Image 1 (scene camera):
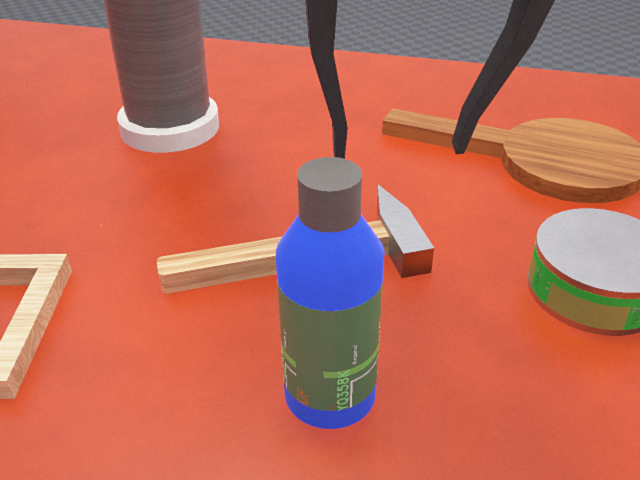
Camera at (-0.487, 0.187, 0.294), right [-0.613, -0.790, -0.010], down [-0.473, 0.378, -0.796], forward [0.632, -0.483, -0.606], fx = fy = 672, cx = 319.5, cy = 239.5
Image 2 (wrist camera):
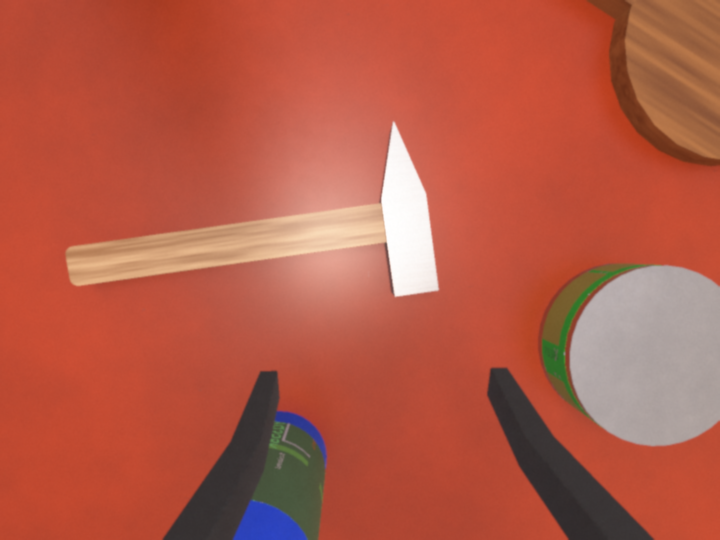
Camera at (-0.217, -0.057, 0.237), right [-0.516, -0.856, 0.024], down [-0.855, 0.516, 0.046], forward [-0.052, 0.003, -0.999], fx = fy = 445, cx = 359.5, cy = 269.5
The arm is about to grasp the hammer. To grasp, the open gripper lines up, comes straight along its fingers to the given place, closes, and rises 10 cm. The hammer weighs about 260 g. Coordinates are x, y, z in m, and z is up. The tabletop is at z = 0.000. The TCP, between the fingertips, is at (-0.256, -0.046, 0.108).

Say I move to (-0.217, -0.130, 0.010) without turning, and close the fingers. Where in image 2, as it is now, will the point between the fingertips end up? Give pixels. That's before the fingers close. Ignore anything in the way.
(471, 176)

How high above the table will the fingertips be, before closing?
0.010 m

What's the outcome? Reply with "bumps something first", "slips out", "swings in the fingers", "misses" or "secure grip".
bumps something first
